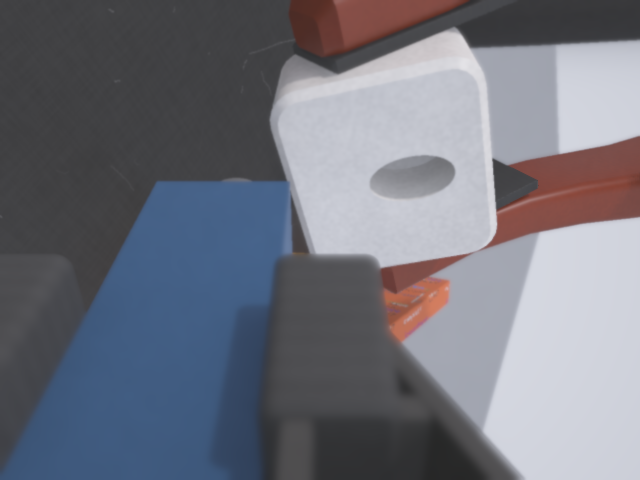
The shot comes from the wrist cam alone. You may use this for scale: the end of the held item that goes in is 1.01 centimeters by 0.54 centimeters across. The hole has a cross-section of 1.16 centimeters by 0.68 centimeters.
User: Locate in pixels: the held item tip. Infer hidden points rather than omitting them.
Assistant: [237, 188]
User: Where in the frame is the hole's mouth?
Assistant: [411, 178]
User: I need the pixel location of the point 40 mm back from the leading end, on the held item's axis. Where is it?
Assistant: [168, 447]
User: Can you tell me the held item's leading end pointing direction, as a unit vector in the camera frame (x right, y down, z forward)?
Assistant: [0.00, -0.54, 0.84]
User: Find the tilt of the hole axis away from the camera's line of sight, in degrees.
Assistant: 31 degrees
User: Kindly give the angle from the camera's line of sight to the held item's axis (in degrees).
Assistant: 28 degrees
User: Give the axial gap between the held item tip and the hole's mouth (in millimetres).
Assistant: 3.4 mm
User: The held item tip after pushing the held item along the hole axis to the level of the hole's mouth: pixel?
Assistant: [240, 175]
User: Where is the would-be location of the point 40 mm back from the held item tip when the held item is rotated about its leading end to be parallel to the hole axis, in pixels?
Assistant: [157, 467]
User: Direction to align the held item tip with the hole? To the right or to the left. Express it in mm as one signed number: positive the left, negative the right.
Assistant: -23.0
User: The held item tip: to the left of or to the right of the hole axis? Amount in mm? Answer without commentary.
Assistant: Left, 23.0 mm
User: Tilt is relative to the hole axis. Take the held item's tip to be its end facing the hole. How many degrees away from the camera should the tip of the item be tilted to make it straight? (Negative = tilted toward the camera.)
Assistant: -4°
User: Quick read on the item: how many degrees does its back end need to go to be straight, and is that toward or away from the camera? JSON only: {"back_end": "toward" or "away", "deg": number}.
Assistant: {"back_end": "away", "deg": 4}
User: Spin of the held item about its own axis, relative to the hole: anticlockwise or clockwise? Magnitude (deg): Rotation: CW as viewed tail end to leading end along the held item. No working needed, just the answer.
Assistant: Clockwise, 13 degrees
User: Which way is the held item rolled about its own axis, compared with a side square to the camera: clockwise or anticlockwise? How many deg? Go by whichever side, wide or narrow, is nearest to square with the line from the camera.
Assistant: Anticlockwise, 17 degrees
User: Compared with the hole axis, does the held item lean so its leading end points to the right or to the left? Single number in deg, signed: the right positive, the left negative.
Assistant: -2
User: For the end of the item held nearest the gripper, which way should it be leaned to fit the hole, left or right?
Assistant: left
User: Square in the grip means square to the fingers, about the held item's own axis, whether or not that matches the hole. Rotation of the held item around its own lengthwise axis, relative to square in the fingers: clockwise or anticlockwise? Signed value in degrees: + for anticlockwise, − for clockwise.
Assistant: 0
